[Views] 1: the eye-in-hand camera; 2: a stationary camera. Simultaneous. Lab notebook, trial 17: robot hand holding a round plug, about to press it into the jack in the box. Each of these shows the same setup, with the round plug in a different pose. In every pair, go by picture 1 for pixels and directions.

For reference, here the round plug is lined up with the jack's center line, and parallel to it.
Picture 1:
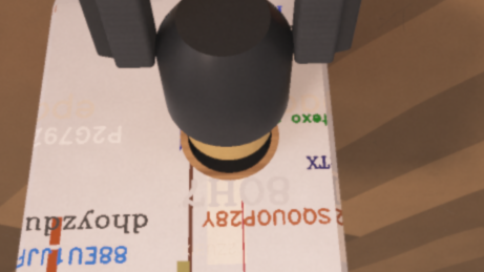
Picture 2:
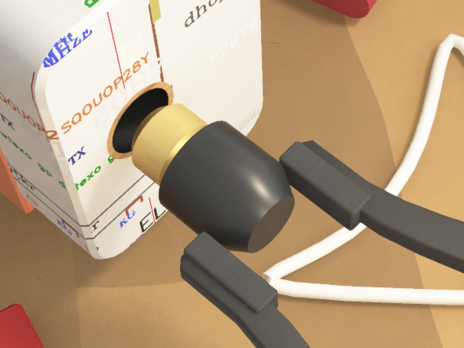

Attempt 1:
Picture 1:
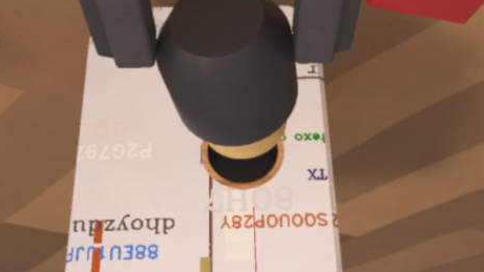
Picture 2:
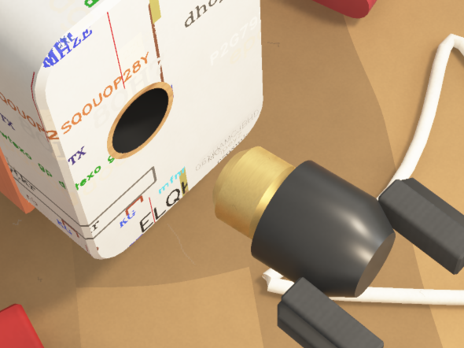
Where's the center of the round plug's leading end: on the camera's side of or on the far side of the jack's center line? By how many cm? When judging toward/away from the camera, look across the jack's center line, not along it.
Camera's side, 0.88 cm
